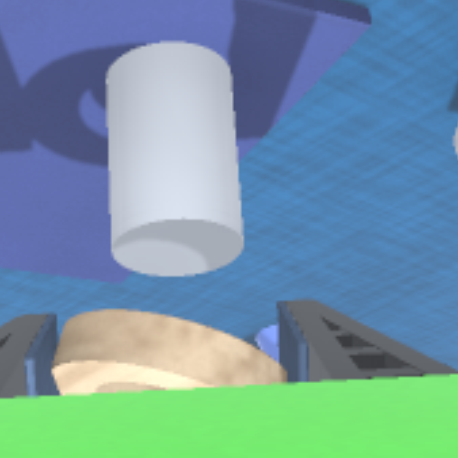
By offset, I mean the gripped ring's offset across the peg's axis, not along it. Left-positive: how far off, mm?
1 mm

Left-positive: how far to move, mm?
-1 mm

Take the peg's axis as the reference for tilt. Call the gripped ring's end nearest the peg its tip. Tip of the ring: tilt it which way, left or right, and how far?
17° to the left

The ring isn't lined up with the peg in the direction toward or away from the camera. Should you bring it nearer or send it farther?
Nearer
